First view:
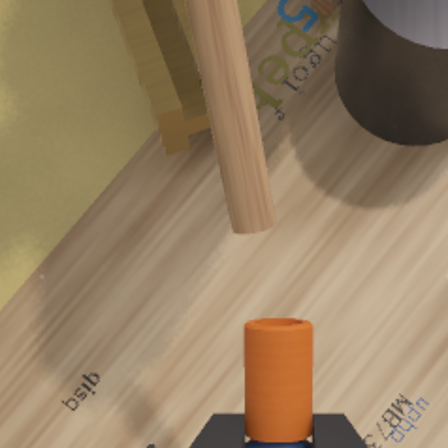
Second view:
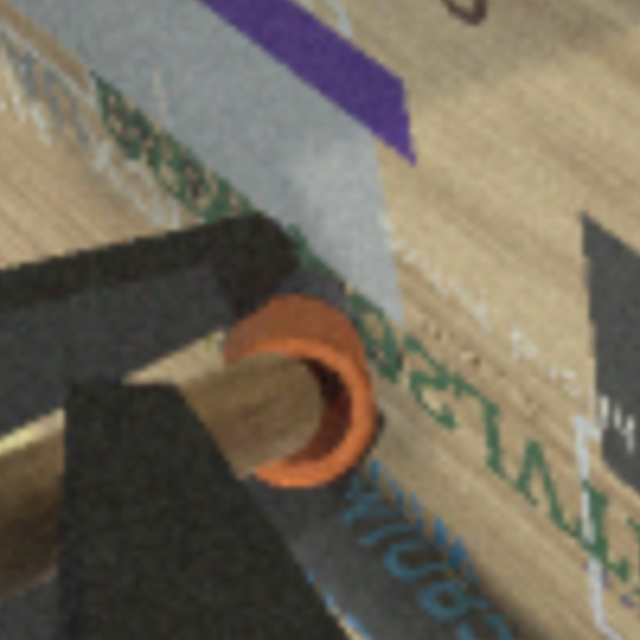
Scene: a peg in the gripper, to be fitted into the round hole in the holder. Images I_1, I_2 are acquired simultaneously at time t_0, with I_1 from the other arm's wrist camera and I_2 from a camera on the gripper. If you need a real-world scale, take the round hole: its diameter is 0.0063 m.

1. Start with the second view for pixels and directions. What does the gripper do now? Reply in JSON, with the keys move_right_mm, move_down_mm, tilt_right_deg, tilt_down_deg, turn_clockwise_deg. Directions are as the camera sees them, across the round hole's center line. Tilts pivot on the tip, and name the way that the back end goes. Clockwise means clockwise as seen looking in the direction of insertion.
{"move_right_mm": 1.6, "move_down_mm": 2.5, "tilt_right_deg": 17, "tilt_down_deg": 2, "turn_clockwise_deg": 0}
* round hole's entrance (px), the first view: (278, 322)
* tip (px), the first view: (254, 226)
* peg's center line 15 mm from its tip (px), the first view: (229, 95)
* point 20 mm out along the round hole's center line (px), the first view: (278, 153)
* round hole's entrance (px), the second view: (296, 410)
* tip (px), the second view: (270, 404)
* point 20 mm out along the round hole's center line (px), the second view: (302, 485)
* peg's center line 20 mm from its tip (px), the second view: (140, 462)
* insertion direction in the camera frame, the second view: [0.14, -0.22, 0.97]
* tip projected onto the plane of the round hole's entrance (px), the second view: (269, 366)
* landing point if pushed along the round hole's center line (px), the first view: (255, 322)
